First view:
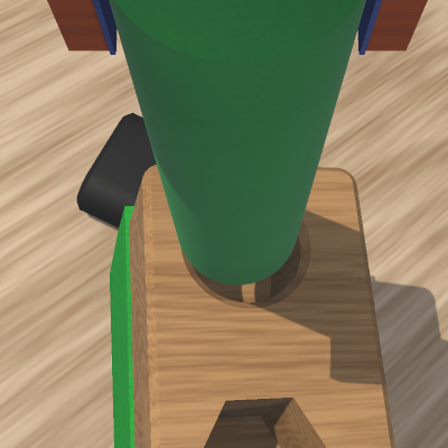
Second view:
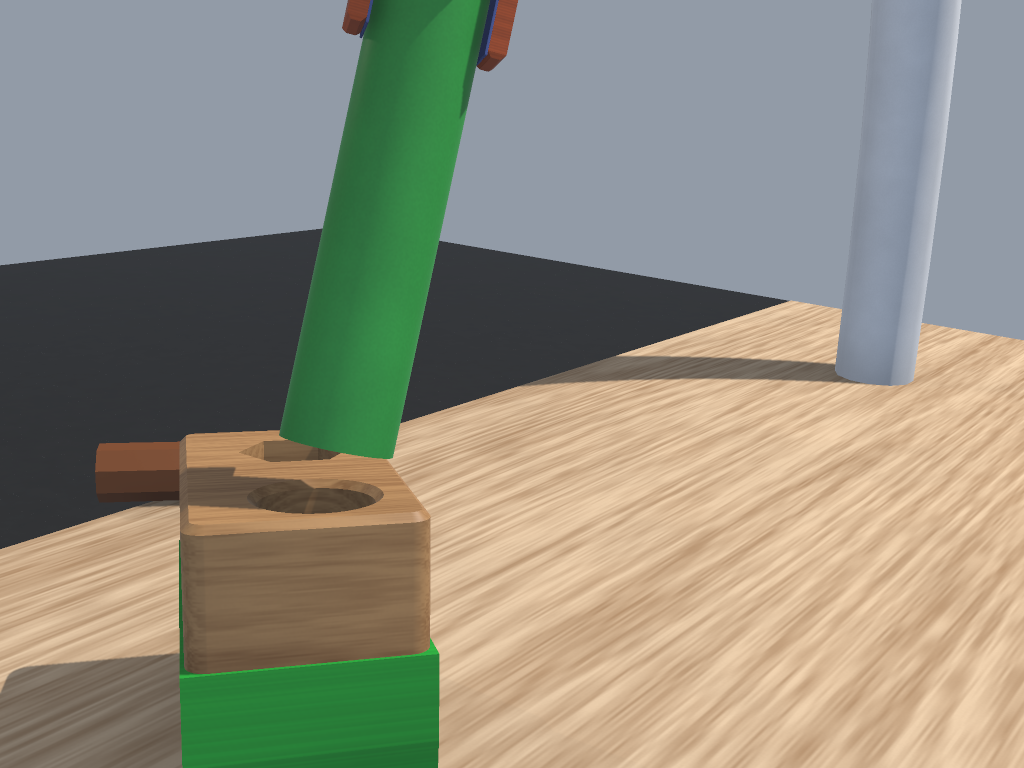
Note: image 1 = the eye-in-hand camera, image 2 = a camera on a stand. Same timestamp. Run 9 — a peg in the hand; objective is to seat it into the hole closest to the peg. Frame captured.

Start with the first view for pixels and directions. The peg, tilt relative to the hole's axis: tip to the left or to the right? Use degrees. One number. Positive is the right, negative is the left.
13
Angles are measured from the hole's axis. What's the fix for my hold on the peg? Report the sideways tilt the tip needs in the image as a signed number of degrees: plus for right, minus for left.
-13°
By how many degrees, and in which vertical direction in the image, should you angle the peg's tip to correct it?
6° down
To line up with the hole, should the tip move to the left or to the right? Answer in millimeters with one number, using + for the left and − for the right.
-5
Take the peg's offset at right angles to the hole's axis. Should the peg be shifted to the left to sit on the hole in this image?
No
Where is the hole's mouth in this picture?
(246, 242)
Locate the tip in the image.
(237, 225)
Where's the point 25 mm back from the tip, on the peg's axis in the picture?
(237, 194)
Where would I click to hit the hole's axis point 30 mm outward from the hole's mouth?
(278, 197)
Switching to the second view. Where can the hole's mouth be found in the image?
(316, 495)
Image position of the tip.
(336, 446)
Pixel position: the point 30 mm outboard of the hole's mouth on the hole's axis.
(314, 375)
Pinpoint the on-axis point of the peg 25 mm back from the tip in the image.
(357, 346)
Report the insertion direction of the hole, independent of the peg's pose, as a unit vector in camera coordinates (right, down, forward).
[-0.02, 0.99, 0.16]
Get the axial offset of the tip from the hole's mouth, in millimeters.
12
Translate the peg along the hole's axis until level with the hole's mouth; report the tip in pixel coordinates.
(336, 494)
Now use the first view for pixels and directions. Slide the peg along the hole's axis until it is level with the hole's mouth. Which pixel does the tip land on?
(226, 242)
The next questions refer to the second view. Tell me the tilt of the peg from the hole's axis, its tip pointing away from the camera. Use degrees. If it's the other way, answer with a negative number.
-7
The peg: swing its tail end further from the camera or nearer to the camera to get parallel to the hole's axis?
Nearer
